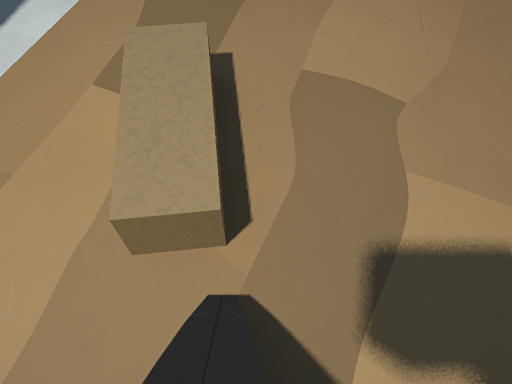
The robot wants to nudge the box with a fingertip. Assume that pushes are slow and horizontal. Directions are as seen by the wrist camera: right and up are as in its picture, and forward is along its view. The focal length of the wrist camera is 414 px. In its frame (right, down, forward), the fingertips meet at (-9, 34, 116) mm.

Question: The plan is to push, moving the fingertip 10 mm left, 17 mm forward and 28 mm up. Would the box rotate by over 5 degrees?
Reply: No.

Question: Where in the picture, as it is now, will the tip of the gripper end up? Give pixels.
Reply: (195, 209)

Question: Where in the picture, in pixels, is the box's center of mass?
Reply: (172, 129)

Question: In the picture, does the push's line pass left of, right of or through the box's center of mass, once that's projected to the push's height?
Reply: Through it
